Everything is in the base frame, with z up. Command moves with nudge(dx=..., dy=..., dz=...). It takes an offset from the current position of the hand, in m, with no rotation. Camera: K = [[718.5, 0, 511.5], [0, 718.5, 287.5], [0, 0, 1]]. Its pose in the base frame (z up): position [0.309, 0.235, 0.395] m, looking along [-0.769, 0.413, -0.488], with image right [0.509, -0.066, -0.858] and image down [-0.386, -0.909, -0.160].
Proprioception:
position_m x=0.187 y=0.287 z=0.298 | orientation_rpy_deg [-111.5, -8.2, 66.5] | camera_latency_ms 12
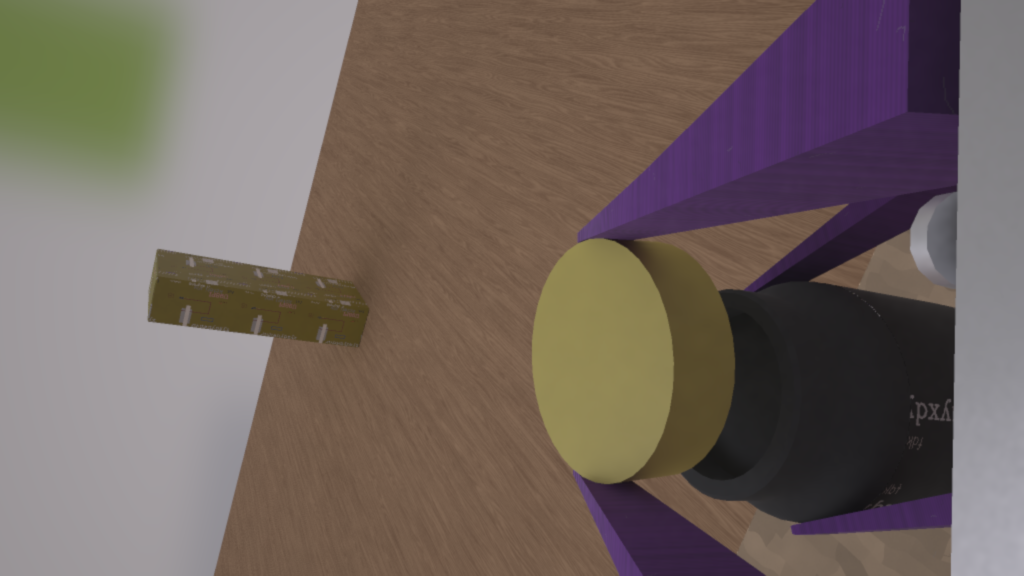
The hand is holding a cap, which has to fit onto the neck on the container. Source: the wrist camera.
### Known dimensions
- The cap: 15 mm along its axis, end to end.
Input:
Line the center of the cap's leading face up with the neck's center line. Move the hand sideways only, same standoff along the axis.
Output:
nudge(dx=-0.001, dy=-0.006, dz=0.000)
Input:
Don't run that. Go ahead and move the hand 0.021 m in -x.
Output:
nudge(dx=-0.021, dy=0.000, dz=0.000)
